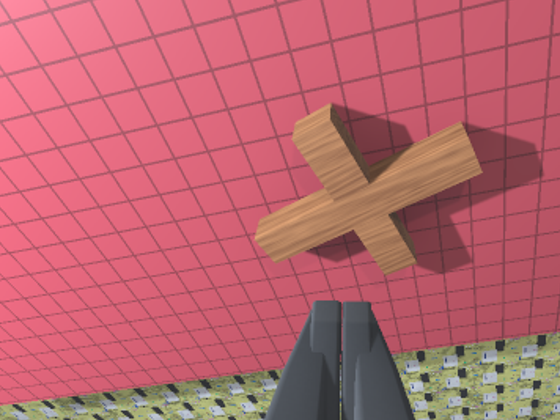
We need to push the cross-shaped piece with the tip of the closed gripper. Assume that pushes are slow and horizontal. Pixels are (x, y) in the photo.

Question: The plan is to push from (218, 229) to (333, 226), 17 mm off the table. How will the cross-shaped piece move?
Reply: It slides, and turns counterclockwise by about 15° (seen from above).
